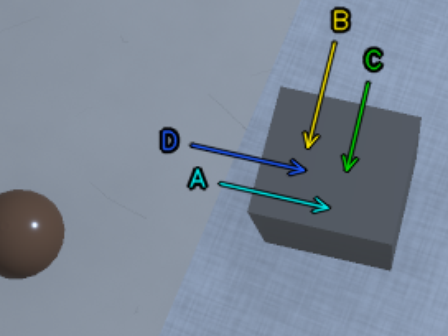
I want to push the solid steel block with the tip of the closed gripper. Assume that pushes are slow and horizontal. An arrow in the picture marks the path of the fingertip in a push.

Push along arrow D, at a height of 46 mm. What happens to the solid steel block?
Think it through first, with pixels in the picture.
The push goes from (191, 145) to (303, 170).
In the picture, it goes mostly right.
The center of mass is at (338, 183). Projected to the push's height, it's at (337, 178).
The push's line passes through the center of mass.
Pushing right, through the center of mass, slides it with almost no turn.
Answer: It slides along with almost no turn.
